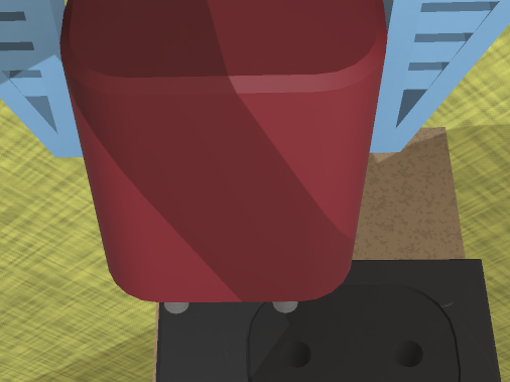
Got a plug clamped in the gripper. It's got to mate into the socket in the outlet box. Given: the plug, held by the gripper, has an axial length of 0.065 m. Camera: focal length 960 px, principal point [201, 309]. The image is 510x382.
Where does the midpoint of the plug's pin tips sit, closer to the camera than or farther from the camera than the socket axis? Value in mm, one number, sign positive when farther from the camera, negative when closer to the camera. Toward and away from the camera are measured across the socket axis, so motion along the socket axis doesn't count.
7

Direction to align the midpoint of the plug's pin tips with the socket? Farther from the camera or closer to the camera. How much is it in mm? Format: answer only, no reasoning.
7 mm closer

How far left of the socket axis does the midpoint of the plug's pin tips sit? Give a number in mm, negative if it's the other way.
21

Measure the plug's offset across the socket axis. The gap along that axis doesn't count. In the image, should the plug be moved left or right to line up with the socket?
Right

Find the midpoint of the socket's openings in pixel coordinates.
[351, 353]

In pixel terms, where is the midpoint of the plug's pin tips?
[230, 304]

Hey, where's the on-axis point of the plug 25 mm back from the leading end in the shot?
[228, 218]

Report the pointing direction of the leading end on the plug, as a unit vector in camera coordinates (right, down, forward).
[0.04, 0.52, 0.85]

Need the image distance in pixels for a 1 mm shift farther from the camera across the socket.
5.1

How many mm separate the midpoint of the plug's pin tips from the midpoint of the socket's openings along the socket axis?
2 mm

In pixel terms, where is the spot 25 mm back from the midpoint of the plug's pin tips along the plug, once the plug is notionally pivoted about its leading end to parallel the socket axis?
[228, 218]

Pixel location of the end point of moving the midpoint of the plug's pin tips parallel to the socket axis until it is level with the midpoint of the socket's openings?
[231, 309]

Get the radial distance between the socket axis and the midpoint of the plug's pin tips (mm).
23
